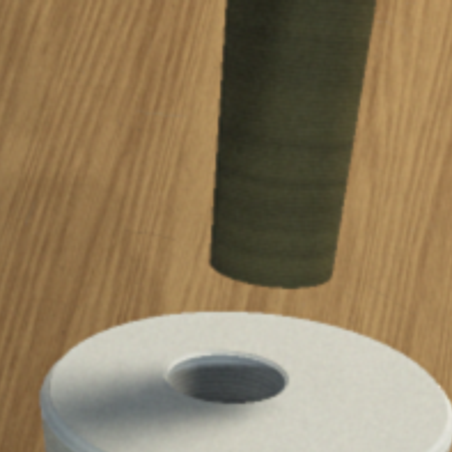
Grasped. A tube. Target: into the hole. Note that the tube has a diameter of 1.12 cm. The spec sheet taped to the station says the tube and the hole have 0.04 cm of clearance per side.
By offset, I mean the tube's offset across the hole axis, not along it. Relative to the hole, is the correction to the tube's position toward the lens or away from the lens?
Away from the lens

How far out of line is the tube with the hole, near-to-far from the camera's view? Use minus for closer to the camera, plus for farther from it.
-1.2 mm

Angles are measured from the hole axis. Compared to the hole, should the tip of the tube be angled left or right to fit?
Right.

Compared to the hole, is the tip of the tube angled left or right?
Left.
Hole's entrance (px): (226, 375)
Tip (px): (271, 267)
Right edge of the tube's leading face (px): (332, 273)
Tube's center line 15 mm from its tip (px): (292, 74)
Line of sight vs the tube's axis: 73.3°
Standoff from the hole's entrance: 11.3 mm
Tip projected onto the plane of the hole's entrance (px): (261, 382)
